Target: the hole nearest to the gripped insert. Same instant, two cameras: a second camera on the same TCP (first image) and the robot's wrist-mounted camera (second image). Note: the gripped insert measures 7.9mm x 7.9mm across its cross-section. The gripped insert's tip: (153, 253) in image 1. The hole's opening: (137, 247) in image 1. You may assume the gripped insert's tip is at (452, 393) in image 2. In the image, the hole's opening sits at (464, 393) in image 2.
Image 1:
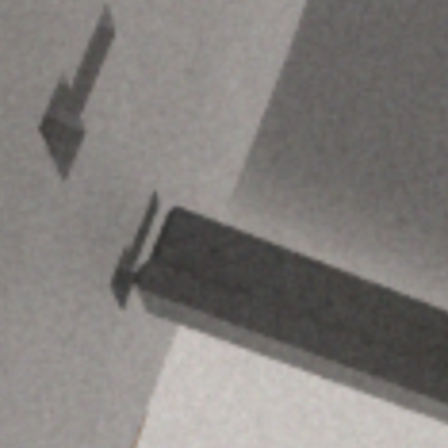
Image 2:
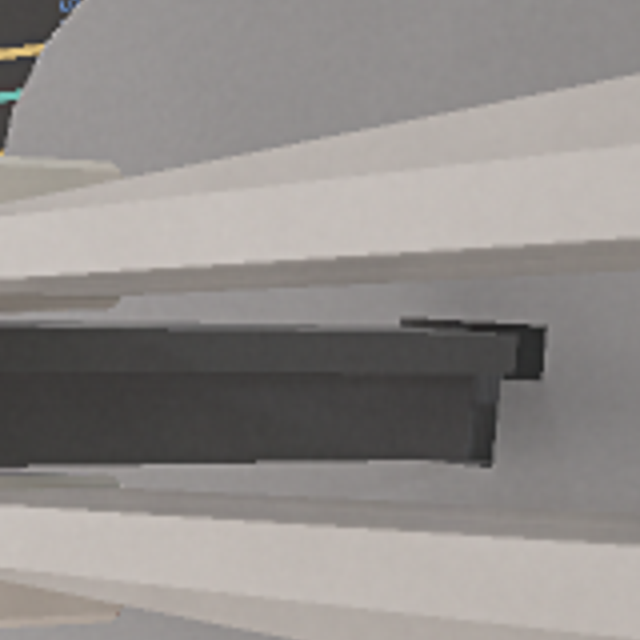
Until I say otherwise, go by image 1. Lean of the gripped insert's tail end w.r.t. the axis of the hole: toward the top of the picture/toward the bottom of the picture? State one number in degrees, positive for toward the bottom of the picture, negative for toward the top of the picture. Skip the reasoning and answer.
0
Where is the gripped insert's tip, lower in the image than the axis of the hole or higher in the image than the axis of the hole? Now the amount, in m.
0.0000 m
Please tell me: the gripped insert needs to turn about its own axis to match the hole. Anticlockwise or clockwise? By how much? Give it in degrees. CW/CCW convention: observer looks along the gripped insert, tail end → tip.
0°
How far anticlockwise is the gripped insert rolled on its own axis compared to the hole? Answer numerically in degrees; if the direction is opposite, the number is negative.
0
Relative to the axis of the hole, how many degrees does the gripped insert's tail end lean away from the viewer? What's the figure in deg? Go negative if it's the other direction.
0
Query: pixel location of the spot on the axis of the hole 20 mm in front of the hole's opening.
(376, 339)
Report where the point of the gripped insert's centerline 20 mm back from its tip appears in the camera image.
(392, 344)
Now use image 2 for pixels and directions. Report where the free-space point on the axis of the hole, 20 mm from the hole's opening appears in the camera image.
(237, 392)
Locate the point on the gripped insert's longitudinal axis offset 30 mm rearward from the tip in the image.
(98, 393)
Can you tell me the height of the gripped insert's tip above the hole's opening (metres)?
0.0013 m
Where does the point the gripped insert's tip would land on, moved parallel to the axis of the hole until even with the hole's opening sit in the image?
(466, 393)
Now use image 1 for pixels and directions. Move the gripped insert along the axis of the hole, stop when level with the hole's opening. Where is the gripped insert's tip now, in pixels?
(136, 246)
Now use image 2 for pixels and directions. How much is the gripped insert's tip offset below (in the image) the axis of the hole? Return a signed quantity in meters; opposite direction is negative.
0.0000
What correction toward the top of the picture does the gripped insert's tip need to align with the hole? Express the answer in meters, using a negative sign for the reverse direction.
0.0000
